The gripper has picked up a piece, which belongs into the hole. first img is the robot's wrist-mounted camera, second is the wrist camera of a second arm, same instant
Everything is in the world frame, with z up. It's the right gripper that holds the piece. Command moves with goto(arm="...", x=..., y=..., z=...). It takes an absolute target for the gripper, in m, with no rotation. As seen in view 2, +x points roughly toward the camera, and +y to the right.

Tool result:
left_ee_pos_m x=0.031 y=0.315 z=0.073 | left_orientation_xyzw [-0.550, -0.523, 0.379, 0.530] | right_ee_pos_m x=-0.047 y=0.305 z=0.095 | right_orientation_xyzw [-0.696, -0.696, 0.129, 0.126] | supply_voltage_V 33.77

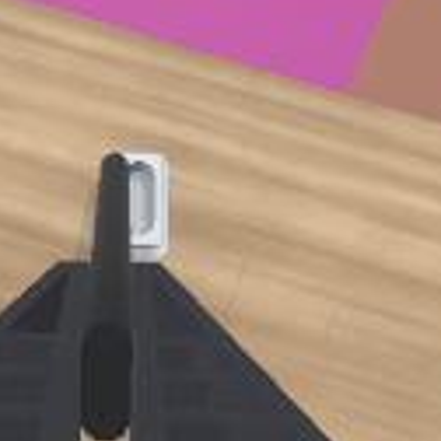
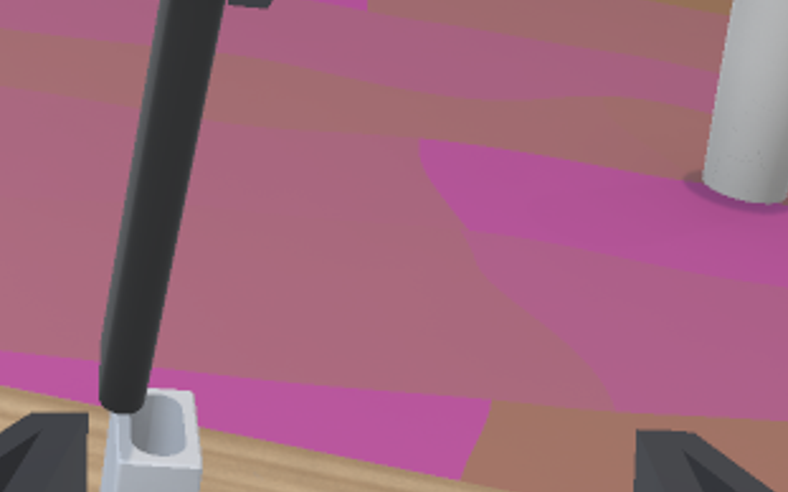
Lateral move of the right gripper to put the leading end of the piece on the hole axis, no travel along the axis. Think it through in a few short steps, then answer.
Now at x=-0.047 y=0.305 z=0.095
Move by x=0.002 y=0.006 z=0.000
x: -0.047 + 0.002 = -0.045
y: 0.305 + 0.006 = 0.311
z: 0.095 + 0.000 = 0.095
Final answer: goto(arm="right", x=-0.045, y=0.311, z=0.095)
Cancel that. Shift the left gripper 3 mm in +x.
goto(arm="left", x=0.034, y=0.315, z=0.073)
